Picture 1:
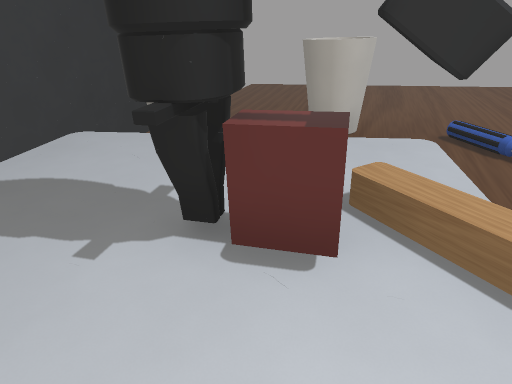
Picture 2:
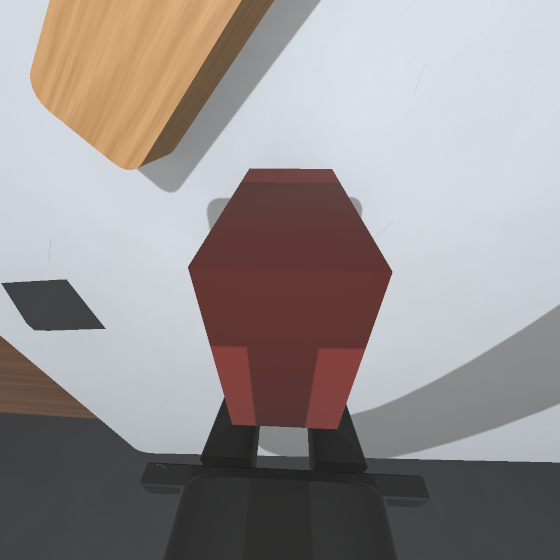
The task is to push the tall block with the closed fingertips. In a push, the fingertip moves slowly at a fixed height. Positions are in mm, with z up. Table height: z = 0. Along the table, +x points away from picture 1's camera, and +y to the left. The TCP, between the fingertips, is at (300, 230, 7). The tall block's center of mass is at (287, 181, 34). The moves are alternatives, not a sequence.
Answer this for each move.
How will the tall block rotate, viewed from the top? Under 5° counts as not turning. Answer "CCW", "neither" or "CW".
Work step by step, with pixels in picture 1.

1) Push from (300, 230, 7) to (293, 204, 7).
Center of mass: (288, 181)
Path: (204, 214) to (247, 219)
The line of the push goes through the center of mass.
That leaves almost no lever to turn it.
Answer: neither

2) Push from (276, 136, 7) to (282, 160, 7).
Center of mass: (288, 181)
Path: (373, 233) to (325, 228)
Looking along the push, its line passes 1 mm right of the center of mass.
That leaves almost no lever to turn it.
Answer: neither
